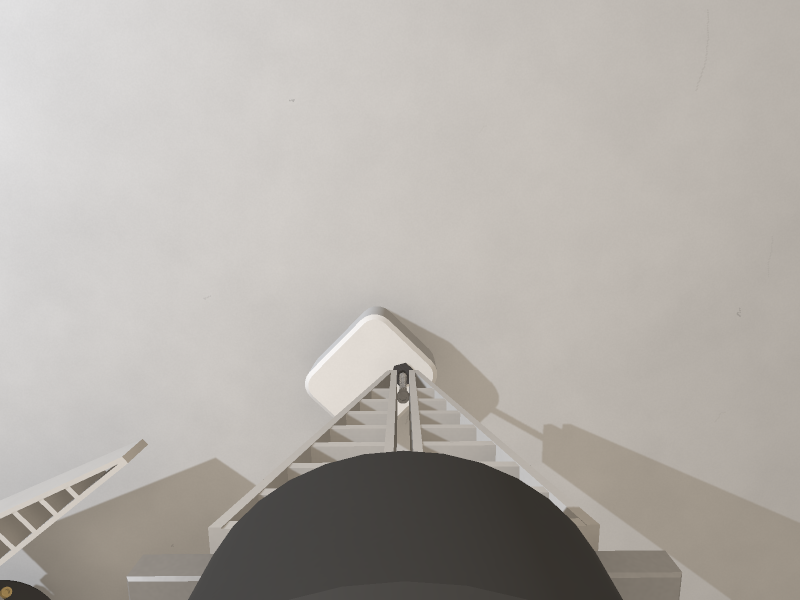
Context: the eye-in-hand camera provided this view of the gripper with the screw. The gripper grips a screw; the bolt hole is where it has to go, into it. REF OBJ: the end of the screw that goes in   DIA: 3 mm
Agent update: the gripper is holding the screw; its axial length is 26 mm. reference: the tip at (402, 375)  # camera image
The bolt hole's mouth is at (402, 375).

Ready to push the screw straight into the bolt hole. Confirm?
Yes. It's lined up and straight, so guide it straight in.
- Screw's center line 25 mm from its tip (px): (403, 397)
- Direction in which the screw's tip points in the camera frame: [0.00, -0.18, 0.98]
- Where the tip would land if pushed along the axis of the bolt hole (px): (402, 374)
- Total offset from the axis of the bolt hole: 0.1 mm
